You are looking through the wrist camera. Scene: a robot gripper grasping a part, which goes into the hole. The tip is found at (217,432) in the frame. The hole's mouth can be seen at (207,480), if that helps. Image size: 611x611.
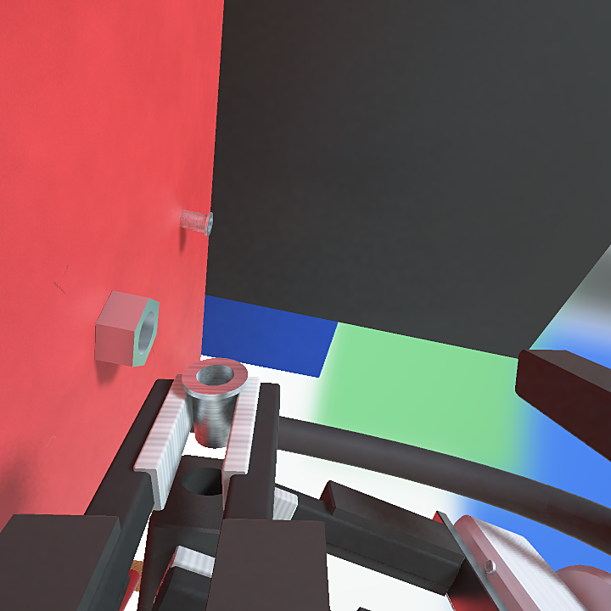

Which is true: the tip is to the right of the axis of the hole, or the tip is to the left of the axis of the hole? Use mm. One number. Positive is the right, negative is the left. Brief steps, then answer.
Tip at (217,432), hole at (207,480)
Gap along the axis ≈ 18.4 mm
Pushed straight in, it lands at (210,483)
Its miss has a component of 2.7 px to the right
Scale that way ≈ 2.96 px/mm
Offset = 2.7 / 2.96 = 0.9 mm
Answer: 0.9
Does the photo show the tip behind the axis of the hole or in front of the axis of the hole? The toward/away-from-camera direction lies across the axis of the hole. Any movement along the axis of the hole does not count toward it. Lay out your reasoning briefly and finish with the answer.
Tip at (217,432), hole at (207,480)
Gap along the axis ≈ 18.4 mm
Pushed straight in, it lands at (210,483)
Its miss has a component of 2.6 px toward the viewer
Scale that way ≈ 1.62 px/mm
Offset = 2.6 / 1.62 = 1.6 mm
Answer: In front
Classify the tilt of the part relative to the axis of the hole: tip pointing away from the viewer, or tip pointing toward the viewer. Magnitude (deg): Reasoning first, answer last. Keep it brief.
If it were straight, the part would be seen about 65° from end-on
It's seen about 49° from end-on
Its rear end leans 65 - 49 = 16° toward the viewer, so its tip points away from the viewer
Answer: Away, 16°
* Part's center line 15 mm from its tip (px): (216,395)
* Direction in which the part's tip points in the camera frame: [-0.05, 0.91, 0.41]
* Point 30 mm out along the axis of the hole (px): (220,397)
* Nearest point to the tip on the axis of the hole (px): (215,430)
